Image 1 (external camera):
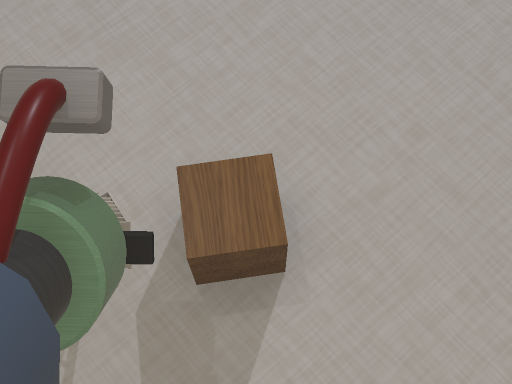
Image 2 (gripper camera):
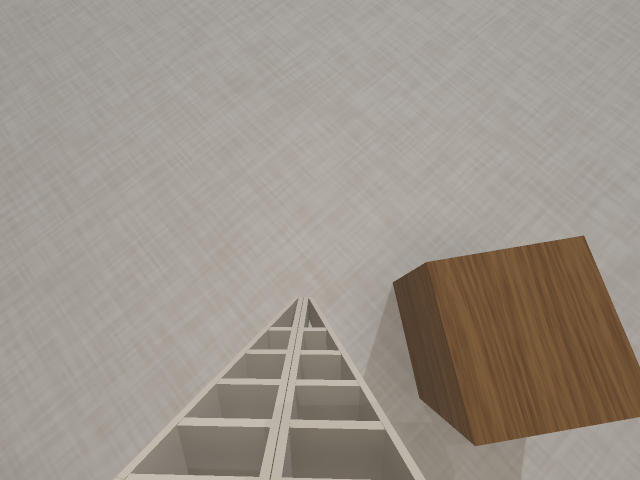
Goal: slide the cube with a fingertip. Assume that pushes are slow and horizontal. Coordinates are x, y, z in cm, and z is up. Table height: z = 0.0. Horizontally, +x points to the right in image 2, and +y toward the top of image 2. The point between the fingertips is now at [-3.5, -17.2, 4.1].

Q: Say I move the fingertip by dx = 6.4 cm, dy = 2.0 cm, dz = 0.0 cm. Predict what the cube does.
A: It slides, and turns clockwise by about 20° (seen from above).

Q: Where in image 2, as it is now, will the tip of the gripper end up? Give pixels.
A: [460, 257]

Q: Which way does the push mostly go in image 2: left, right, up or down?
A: right

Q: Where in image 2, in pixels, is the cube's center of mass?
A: [488, 329]

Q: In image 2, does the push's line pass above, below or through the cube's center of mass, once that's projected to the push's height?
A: Above it

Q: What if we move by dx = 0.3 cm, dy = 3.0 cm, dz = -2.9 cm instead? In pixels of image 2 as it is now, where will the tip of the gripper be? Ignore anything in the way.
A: [314, 250]
